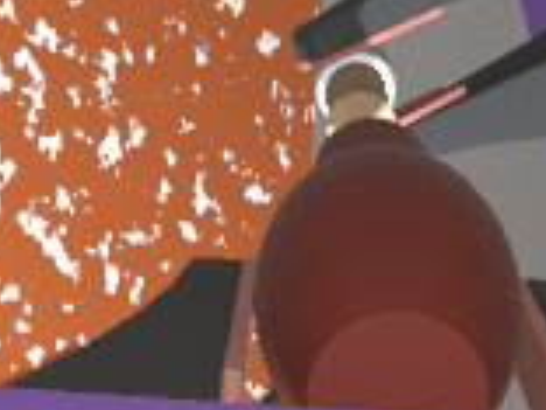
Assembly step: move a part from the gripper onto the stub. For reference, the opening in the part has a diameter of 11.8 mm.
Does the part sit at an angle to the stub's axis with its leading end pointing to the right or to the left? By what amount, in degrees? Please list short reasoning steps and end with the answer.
Leading end at (371, 174)
50 mm back along its center line: (387, 308)
If it were straight, that would be at (394, 305)
The difference has a component of 6.5 px to the left
At about 10.08 px/mm, that's 6.5 / 10.08 = 0.6 mm
Its rear end leans asin(0.6 / 50) = 1° that way, so its leading end points to the right
=> 1° right
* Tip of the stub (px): (361, 125)
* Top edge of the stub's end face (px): (361, 91)
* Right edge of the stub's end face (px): (395, 125)
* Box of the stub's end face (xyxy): [327, 92, 395, 158]
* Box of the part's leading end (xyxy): [313, 117, 430, 229]
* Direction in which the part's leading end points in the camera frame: [0.04, -0.28, 0.96]

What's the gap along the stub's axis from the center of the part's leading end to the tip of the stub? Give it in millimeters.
Hard to tell when looking along the axis: probably 11 to 31 mm. A look from the side would settle it.
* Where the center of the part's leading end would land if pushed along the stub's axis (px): (365, 135)
